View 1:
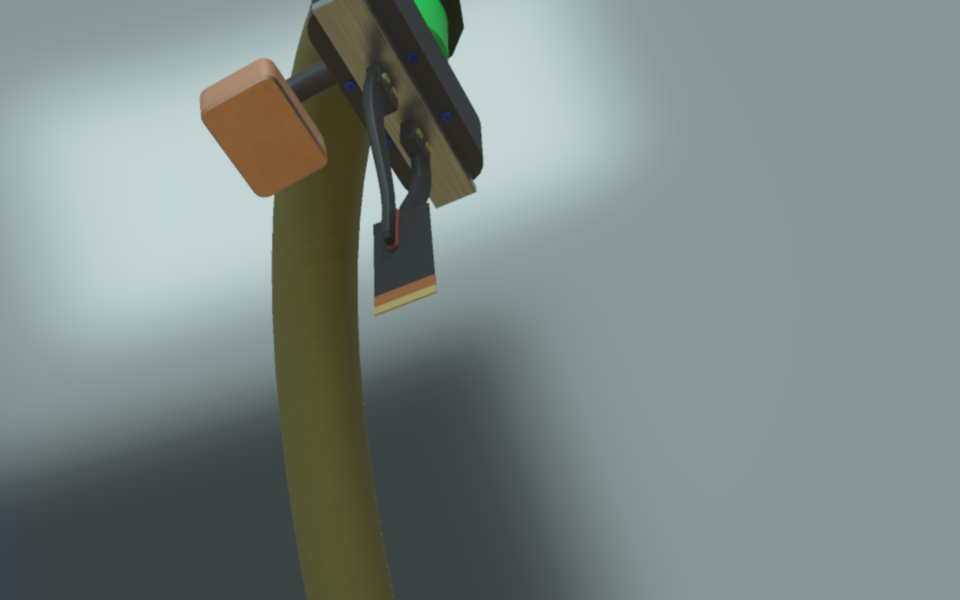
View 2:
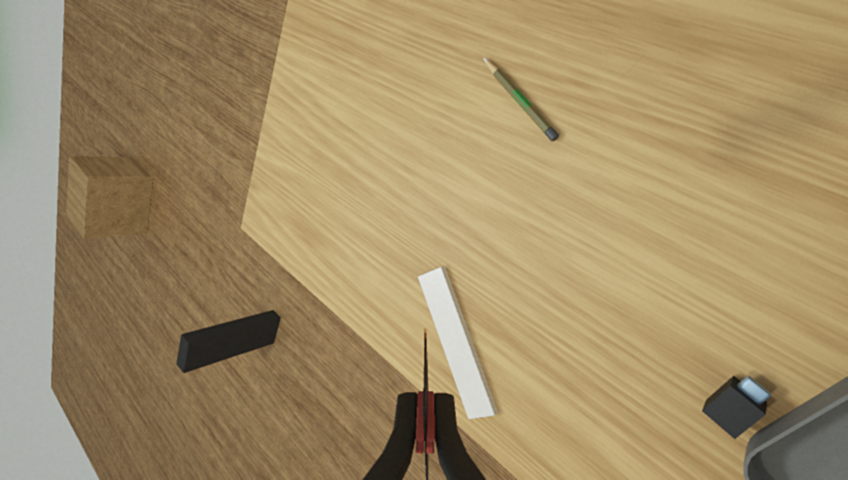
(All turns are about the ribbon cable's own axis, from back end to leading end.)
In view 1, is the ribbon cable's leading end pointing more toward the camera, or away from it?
Toward
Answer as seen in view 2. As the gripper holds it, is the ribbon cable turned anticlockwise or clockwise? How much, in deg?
Anticlockwise, 3 deg
